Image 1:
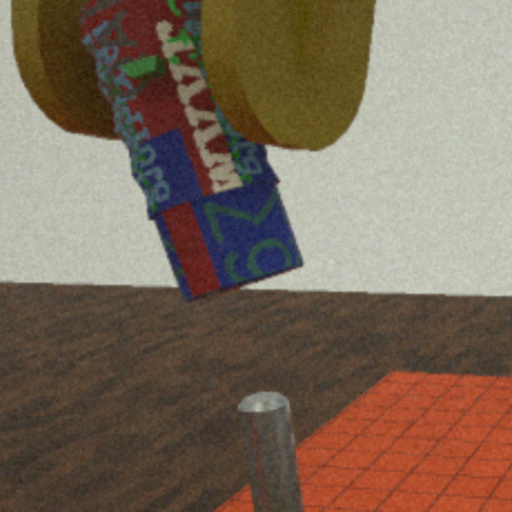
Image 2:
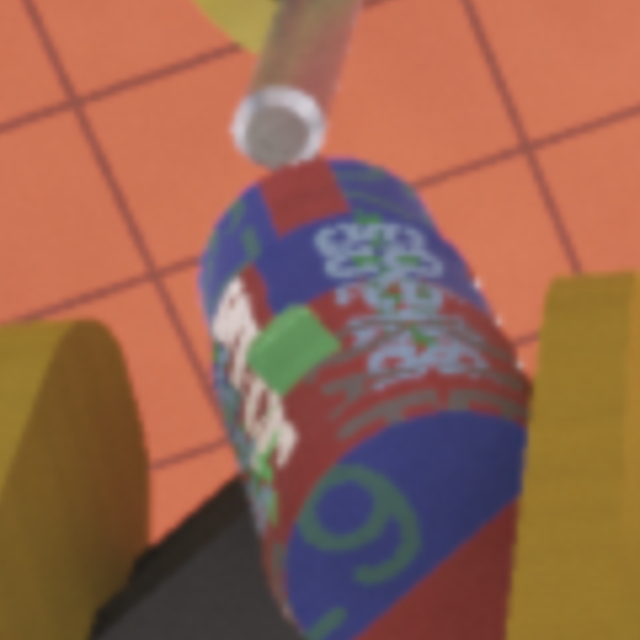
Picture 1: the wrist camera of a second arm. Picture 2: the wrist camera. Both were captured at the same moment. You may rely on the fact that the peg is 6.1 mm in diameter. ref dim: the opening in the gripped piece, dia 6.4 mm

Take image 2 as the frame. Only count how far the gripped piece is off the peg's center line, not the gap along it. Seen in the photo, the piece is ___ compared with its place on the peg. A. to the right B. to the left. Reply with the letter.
A
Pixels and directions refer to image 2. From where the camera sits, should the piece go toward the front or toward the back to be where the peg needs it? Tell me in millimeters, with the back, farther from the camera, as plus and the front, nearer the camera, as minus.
-2.2 mm
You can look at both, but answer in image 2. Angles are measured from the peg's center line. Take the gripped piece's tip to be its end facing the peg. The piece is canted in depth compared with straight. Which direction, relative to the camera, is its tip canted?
Away from the camera
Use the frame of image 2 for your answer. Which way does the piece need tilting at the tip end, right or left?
Right
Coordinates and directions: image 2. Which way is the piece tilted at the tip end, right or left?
Left
